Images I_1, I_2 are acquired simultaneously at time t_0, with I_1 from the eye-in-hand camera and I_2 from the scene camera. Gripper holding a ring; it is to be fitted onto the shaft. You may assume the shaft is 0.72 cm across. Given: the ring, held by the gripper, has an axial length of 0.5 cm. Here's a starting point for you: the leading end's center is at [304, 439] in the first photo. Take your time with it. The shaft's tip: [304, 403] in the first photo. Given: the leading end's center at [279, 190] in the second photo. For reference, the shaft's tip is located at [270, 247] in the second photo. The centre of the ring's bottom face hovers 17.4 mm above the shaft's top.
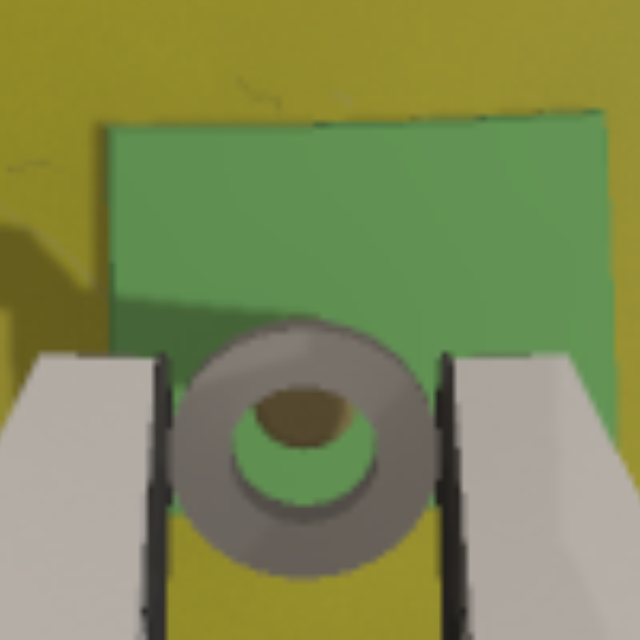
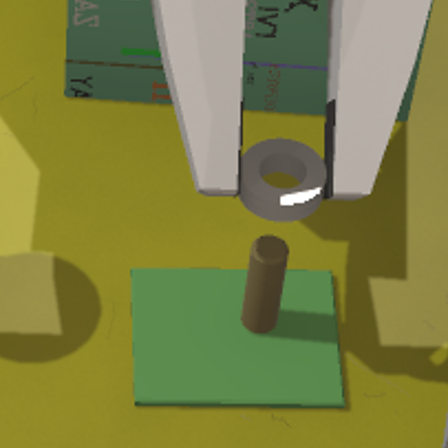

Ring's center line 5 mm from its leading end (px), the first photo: [303, 454]
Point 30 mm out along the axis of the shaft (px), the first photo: [304, 489]
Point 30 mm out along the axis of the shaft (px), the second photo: [286, 141]
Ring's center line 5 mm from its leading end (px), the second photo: [282, 172]
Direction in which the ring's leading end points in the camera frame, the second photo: [0.00, 0.62, 0.79]
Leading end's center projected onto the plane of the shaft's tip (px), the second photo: [270, 249]
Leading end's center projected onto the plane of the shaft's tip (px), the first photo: [304, 395]
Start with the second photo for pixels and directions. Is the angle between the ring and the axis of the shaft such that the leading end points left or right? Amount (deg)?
0°
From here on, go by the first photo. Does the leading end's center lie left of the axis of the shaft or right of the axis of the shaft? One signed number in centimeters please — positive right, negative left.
0.00
